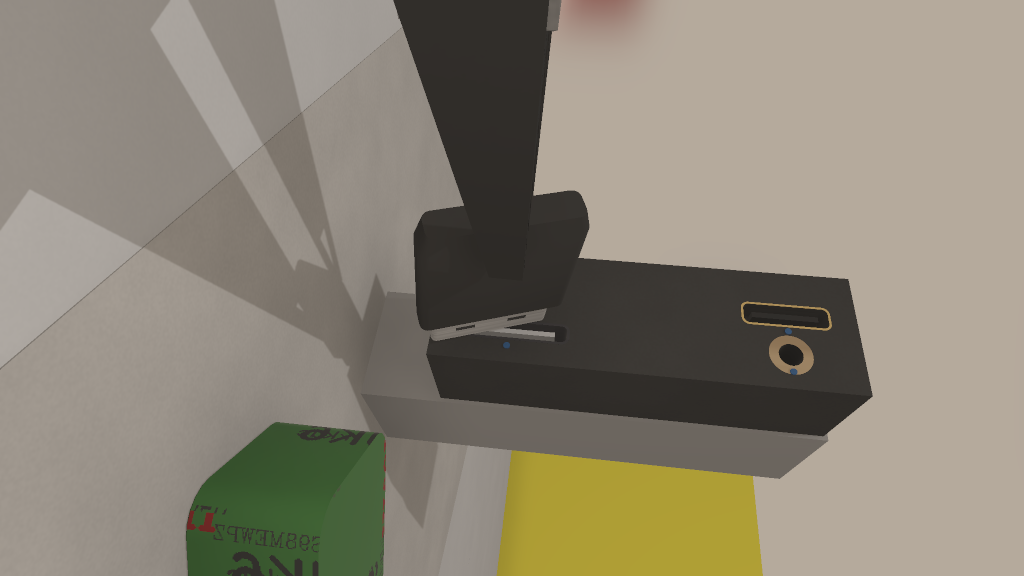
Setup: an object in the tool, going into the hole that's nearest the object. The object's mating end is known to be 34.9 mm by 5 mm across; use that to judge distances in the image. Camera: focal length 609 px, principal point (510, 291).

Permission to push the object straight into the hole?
Not yet. Tilt the object's back end 8° left, pivoting on its tip. Roll it 22° clockwise, as seen from its back end. Move the object 6.1 mm right and 1.4 mm to the near side. Then guide it straight in.
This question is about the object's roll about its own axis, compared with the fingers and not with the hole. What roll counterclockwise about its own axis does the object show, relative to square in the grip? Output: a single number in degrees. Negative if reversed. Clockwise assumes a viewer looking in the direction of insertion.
22
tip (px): (487, 323)
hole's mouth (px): (508, 329)
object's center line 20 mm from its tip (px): (493, 288)
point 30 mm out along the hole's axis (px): (505, 274)
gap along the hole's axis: 2.5 mm
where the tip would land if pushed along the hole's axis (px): (488, 327)
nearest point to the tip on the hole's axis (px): (508, 325)
